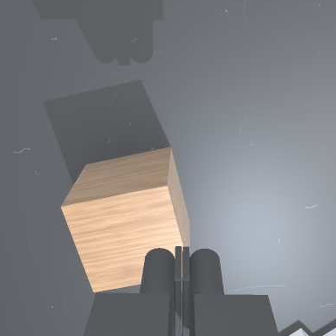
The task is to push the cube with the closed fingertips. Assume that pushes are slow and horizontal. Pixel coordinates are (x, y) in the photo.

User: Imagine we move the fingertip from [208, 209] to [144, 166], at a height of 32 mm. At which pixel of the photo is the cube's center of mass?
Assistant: [134, 215]

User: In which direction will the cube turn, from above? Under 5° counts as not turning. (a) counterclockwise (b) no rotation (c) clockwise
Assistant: a
